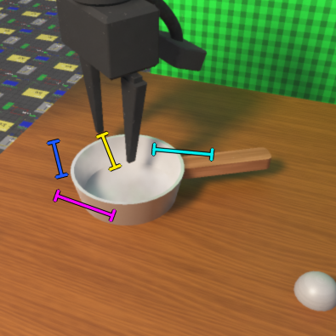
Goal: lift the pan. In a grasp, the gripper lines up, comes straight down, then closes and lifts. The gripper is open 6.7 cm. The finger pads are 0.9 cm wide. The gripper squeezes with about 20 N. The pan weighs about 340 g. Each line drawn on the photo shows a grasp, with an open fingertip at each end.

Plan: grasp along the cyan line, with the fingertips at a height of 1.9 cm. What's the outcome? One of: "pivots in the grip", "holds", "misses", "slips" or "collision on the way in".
collision on the way in
